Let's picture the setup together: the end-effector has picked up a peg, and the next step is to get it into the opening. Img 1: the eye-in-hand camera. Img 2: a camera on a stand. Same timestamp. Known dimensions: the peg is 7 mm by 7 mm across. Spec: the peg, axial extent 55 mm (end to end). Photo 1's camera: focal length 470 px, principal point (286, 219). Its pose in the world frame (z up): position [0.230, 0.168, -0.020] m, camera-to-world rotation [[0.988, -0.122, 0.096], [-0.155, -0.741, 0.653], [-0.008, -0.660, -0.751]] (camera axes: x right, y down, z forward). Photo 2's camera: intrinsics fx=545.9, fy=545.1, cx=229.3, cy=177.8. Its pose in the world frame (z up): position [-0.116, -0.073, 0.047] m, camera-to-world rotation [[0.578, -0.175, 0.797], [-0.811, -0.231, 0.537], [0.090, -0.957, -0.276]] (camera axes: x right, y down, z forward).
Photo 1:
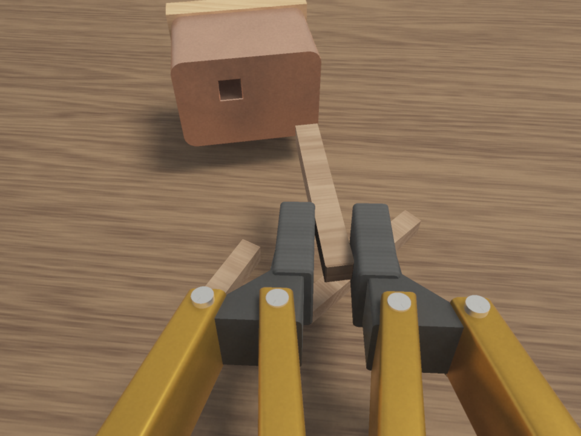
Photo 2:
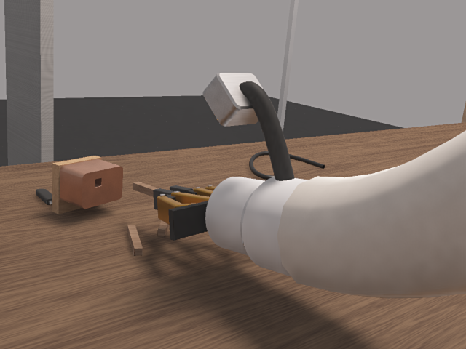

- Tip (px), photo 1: (306, 132)
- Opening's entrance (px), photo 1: (230, 90)
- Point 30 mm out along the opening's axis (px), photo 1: (237, 143)
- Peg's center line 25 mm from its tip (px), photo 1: (319, 187)
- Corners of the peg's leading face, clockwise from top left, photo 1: (295, 125), (317, 122), (316, 140), (295, 142)
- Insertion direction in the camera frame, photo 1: [-0.15, -0.74, 0.65]
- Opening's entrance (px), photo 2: (98, 182)
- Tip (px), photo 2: (135, 185)
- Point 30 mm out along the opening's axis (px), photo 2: (120, 190)
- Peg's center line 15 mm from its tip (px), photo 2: (146, 189)
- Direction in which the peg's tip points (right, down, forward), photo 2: [-0.79, -0.24, 0.57]
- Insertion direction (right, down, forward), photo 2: [-0.81, -0.23, 0.54]
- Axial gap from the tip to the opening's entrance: 28.0 mm
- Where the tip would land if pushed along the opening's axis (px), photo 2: (115, 178)
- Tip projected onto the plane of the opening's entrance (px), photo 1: (292, 84)
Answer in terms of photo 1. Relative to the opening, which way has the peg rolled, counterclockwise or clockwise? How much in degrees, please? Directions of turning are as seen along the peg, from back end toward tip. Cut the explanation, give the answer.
1° counterclockwise
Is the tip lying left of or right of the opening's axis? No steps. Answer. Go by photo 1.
Right
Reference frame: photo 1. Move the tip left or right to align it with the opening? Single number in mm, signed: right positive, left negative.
-21.9
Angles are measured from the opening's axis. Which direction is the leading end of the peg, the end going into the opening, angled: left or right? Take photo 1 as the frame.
right
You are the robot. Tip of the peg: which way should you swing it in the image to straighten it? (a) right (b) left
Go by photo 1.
b
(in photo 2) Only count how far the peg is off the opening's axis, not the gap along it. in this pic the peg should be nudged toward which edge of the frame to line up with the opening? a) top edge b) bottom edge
b
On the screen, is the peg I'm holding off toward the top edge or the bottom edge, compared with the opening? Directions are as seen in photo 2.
top
